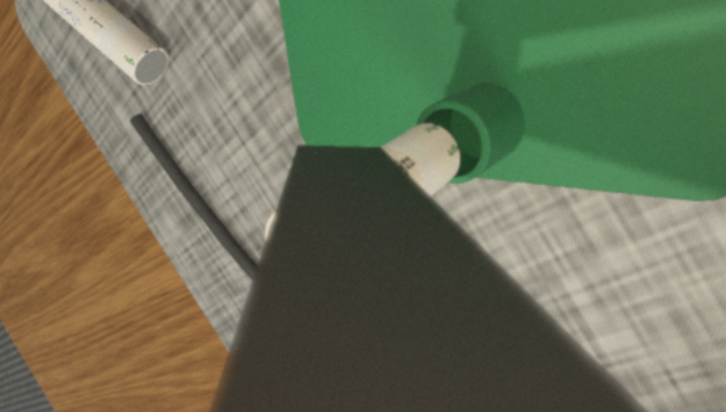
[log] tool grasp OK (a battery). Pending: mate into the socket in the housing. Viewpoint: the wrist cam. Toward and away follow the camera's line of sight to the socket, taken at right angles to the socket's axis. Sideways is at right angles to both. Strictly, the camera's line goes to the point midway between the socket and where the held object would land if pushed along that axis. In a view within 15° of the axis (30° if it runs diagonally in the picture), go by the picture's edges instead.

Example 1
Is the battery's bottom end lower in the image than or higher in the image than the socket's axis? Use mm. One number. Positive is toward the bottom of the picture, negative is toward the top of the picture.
0.0

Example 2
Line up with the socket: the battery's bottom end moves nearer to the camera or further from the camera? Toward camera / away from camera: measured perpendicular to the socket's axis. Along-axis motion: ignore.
nearer

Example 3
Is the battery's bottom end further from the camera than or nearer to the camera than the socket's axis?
further

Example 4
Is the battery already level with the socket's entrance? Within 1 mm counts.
yes
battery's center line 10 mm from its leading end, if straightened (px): [407, 167]
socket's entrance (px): [449, 143]
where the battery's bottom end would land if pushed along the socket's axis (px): [432, 153]
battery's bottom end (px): [430, 154]
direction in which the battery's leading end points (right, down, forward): [0.48, -0.41, 0.78]

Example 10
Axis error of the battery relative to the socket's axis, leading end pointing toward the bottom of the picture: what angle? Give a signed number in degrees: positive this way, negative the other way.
-3

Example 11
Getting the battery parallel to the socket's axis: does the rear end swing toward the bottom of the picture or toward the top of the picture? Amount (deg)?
3 degrees up
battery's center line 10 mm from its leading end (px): [410, 168]
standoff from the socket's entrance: 0.7 mm
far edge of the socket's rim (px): [424, 157]
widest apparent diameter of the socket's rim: 71 px
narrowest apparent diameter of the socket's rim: 60 px
